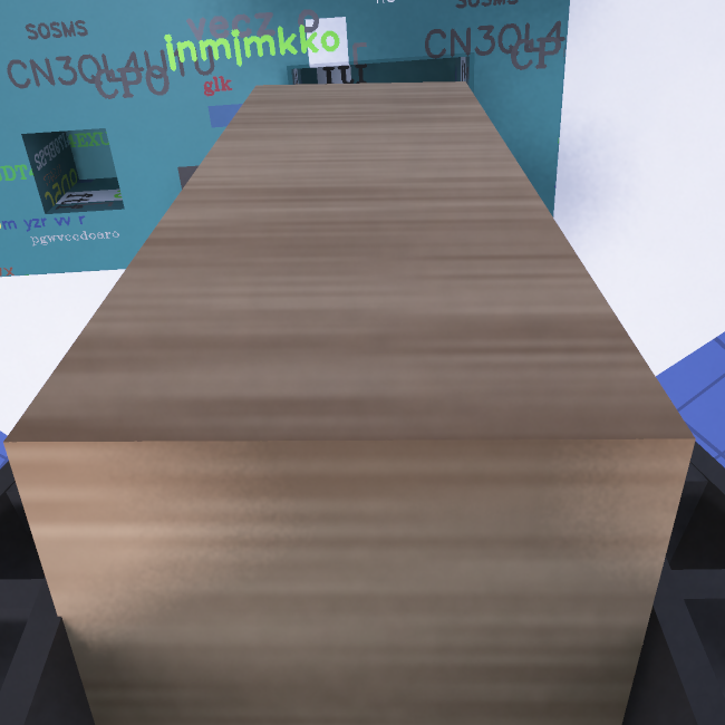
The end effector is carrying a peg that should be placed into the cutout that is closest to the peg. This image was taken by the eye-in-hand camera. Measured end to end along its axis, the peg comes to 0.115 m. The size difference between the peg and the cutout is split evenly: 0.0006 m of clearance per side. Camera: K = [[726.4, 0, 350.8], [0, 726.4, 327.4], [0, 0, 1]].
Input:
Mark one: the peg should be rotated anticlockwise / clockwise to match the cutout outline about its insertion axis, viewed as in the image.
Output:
anticlockwise

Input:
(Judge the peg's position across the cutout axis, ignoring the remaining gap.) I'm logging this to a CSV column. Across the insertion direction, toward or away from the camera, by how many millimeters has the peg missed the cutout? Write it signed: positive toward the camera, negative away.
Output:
3.2

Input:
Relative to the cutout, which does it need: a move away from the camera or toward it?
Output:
away

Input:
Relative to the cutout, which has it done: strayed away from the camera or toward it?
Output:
toward

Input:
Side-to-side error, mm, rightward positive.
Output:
-5.8 mm

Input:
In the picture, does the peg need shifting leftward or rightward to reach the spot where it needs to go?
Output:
It needs shifting rightward.

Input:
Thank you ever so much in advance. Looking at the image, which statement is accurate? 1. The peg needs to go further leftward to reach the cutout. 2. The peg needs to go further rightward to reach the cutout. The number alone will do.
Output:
2
